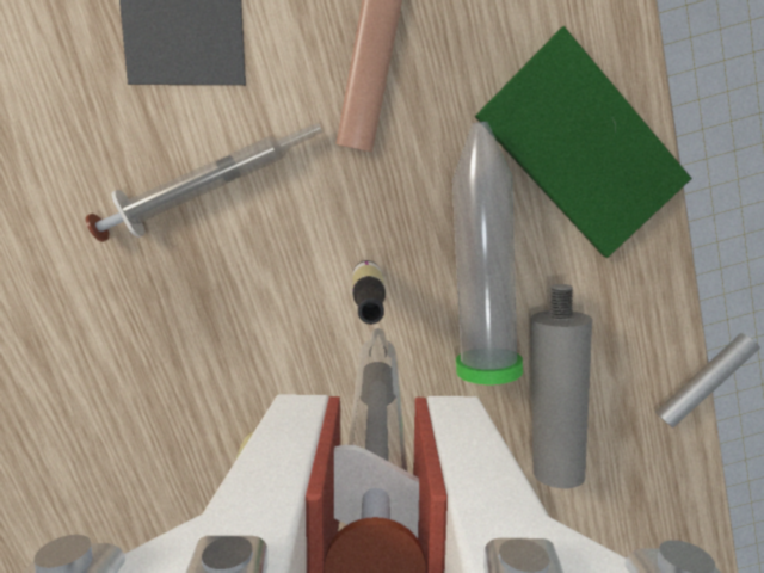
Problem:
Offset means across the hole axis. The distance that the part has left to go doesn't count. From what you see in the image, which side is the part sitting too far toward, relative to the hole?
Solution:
The right

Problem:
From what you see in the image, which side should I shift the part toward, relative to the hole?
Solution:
The left

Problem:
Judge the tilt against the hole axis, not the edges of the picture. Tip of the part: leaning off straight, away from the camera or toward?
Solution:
Away

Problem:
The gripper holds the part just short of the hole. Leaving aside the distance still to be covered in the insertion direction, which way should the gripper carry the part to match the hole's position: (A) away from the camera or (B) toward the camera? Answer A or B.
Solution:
B

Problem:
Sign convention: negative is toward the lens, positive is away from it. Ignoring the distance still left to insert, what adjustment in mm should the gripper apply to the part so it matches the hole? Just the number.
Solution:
-5.1

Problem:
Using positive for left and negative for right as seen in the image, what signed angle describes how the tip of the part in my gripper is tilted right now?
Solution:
-2.4°

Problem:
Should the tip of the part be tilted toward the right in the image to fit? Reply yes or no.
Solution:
no
